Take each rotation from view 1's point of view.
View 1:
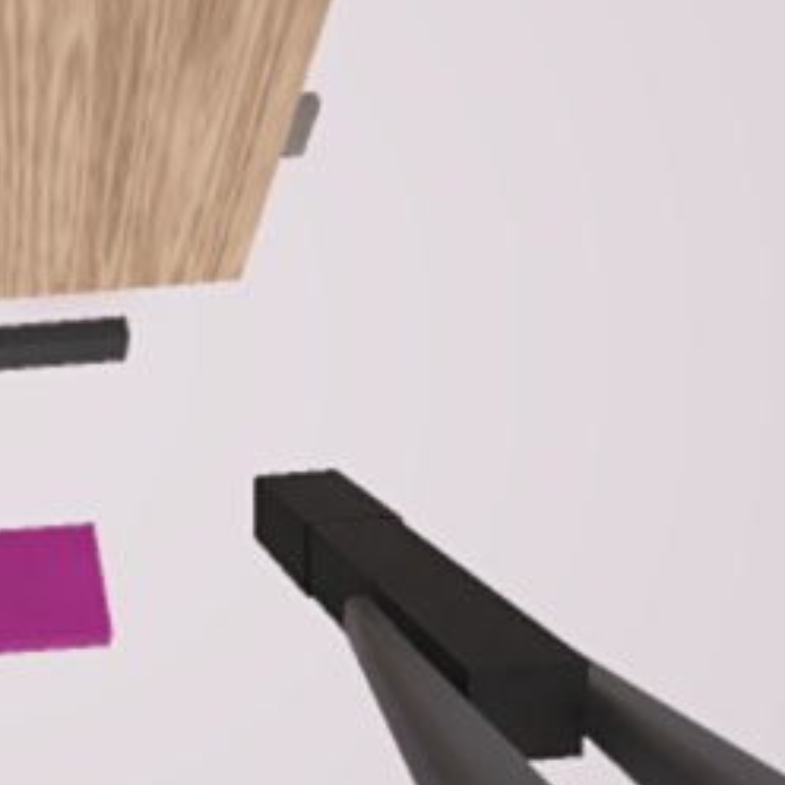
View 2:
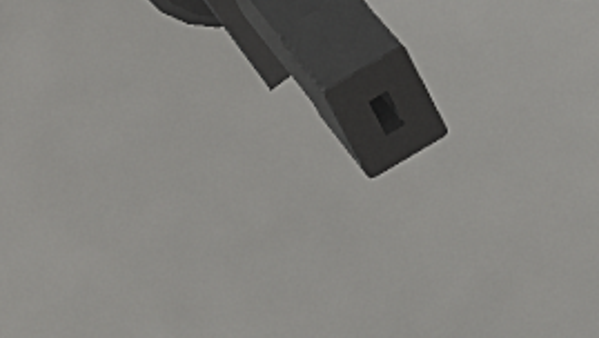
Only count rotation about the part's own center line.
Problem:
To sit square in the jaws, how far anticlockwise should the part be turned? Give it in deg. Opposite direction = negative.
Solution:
-7

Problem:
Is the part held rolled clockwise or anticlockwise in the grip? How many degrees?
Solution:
7 deg anticlockwise
